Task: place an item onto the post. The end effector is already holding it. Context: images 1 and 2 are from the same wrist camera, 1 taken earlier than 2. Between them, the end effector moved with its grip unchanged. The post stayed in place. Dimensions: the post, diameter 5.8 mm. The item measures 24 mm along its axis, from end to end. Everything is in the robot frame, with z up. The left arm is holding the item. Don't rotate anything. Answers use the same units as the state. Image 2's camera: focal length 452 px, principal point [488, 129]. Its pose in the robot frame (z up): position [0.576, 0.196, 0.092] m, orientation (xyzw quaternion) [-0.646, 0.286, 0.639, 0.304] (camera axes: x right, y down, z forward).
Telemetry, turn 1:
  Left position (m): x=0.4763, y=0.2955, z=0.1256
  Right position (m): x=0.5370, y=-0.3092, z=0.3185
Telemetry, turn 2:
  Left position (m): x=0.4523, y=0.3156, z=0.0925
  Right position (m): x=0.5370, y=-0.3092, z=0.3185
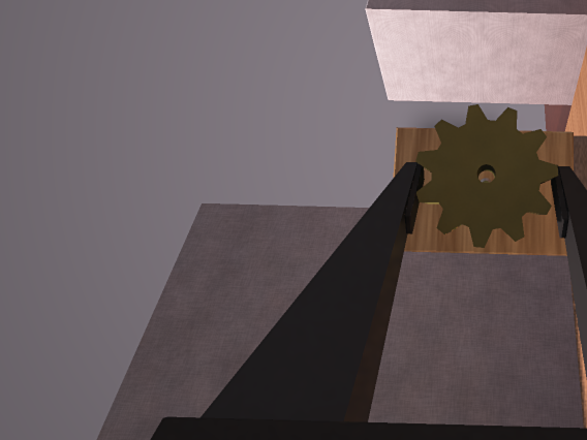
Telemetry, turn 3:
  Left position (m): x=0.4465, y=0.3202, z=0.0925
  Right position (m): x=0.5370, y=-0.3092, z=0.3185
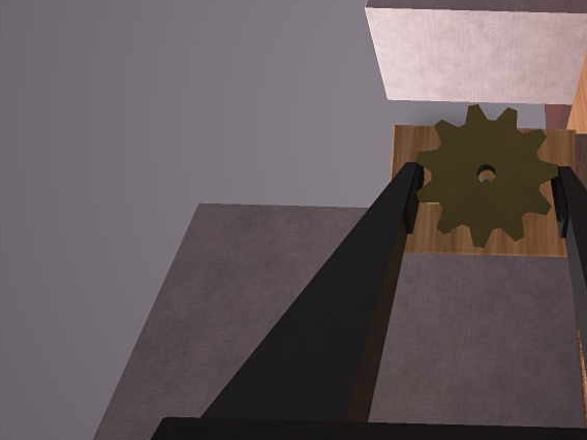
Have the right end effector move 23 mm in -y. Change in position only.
x=0.0000, y=-0.0230, z=0.0000
